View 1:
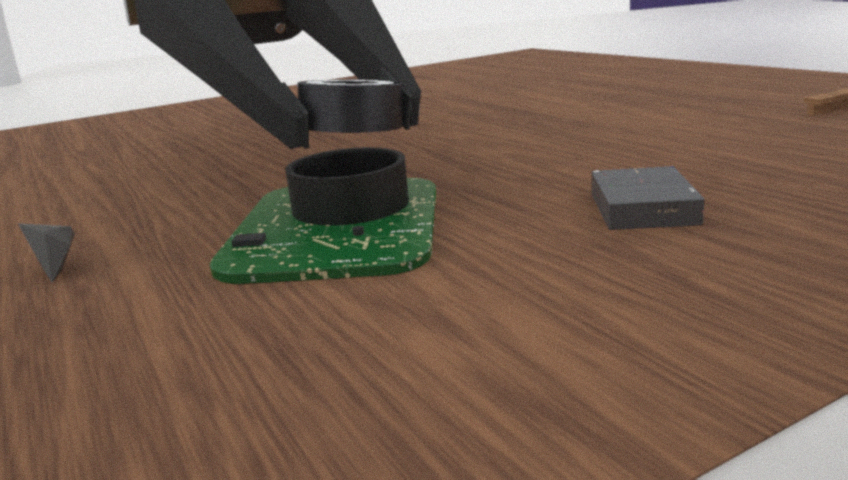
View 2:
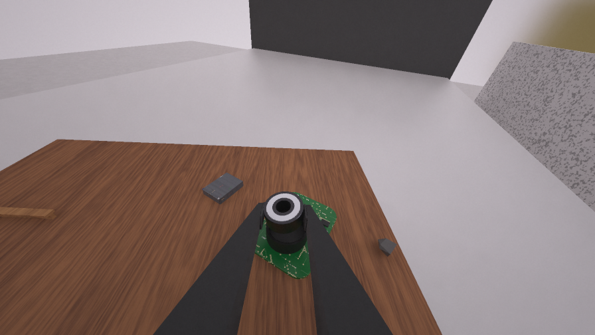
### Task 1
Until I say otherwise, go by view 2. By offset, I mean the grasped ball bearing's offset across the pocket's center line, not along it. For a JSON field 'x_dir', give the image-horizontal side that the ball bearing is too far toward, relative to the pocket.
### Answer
left
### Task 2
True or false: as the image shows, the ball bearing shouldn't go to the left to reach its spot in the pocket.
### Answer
True
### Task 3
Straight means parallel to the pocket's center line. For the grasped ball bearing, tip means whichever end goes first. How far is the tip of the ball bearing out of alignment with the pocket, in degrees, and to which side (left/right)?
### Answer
7.1 degrees, right
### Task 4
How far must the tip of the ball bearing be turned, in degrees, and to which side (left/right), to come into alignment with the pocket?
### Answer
7.1 degrees, left
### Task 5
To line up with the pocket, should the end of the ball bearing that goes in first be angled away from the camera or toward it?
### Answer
toward
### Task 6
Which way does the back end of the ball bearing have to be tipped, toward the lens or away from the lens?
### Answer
Away from the lens
